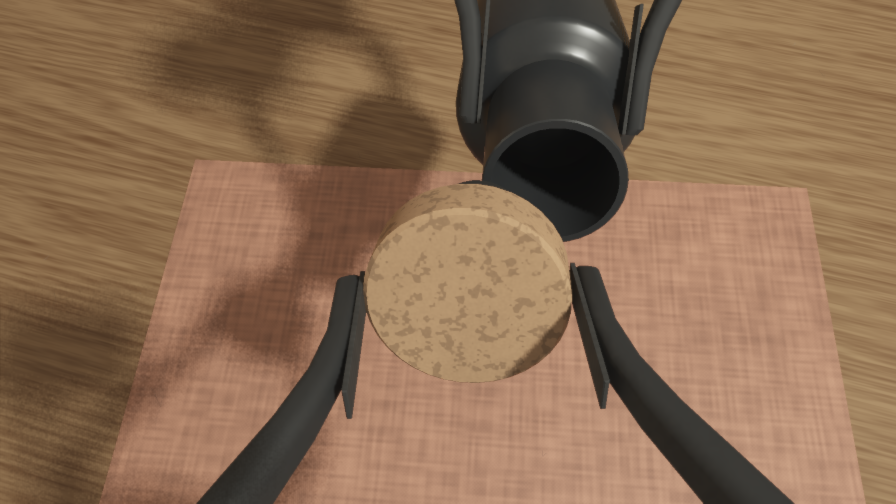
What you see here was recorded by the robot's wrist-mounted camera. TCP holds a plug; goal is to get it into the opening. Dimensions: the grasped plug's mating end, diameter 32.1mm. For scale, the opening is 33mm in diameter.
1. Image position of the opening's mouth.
(554, 185)
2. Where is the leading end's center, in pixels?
(477, 223)
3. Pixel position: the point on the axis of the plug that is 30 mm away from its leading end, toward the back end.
(468, 284)
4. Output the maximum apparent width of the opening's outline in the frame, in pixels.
129 px
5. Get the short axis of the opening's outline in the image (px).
108 px
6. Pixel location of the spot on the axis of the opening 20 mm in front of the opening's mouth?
(557, 231)
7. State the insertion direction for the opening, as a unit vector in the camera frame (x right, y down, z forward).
[0.09, -0.61, 0.79]
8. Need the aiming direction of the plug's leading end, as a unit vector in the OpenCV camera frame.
[0.11, -0.49, 0.86]
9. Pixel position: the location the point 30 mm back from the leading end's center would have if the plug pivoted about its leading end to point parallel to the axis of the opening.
(470, 299)
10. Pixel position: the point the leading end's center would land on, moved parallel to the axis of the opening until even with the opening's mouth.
(478, 213)
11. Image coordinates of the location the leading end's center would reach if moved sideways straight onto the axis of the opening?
(554, 196)
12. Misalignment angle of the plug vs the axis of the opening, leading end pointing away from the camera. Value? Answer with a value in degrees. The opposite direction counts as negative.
8
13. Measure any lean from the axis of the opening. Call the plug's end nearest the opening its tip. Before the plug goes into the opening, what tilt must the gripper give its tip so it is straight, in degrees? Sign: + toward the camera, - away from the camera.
+8°
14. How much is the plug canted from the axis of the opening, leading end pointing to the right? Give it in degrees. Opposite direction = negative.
1
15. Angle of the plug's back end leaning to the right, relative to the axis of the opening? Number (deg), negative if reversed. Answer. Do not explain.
-1
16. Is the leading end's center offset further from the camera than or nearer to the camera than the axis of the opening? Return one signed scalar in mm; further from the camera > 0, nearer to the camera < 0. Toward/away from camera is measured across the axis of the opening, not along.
9
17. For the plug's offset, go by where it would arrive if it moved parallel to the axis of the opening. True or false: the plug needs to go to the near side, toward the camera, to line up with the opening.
True
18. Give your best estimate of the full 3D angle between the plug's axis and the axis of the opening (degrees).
8°
